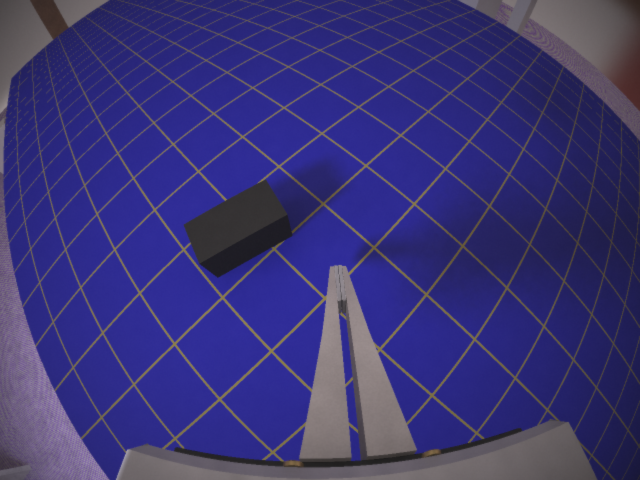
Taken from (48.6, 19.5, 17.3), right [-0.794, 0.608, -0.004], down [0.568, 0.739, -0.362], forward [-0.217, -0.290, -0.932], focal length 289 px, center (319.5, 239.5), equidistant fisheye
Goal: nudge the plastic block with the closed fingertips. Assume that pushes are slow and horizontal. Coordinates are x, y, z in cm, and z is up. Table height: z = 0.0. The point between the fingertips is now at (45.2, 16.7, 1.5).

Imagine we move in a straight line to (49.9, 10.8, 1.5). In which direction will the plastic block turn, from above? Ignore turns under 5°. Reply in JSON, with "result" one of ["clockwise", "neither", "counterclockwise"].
{"result": "clockwise"}
